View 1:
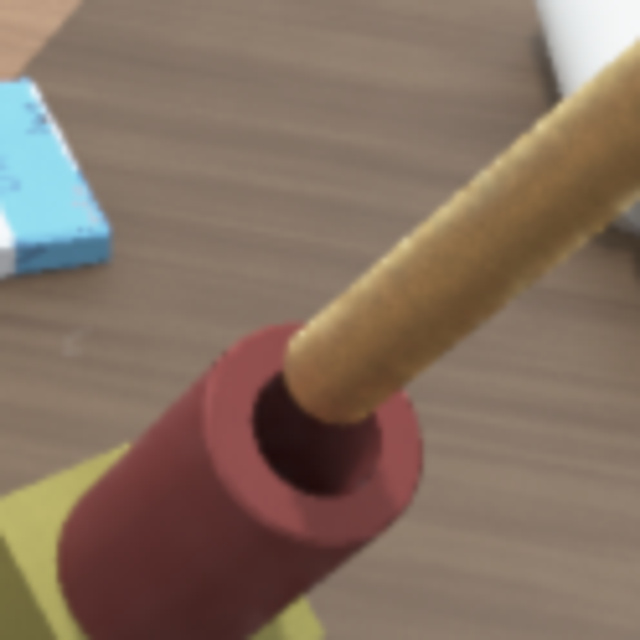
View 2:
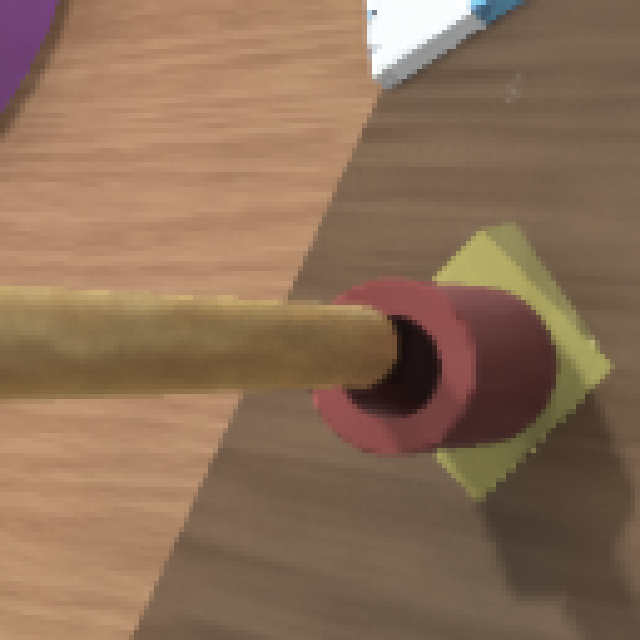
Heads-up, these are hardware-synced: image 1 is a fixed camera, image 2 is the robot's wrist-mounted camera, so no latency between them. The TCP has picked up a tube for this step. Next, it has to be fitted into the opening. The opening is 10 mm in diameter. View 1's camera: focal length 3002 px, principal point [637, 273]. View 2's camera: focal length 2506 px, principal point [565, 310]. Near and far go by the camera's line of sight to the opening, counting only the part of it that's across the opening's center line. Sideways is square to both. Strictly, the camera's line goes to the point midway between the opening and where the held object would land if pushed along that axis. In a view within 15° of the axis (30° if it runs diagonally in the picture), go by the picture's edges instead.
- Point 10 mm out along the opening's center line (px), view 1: [379, 376]
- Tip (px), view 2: [359, 346]
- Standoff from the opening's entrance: 4.7 mm
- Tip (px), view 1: [333, 374]
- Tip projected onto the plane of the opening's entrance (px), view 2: [375, 346]
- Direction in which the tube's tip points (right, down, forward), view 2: [0.22, 0.02, 0.97]
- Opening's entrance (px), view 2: [390, 367]
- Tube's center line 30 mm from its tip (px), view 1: [552, 191]
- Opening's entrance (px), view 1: [317, 431]
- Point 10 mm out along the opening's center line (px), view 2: [354, 367]
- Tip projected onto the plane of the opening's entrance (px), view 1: [305, 400]
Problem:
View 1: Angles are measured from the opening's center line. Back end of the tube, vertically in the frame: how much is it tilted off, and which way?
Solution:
2°, down
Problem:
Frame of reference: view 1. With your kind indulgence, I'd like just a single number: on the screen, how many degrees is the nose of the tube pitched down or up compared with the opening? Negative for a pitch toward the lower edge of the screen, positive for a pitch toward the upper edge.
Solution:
+2°
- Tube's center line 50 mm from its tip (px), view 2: [148, 344]
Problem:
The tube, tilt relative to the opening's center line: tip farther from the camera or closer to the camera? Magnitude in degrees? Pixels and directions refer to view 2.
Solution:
Farther, 2°
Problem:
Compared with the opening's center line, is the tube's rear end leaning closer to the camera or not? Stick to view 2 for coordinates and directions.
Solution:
Yes
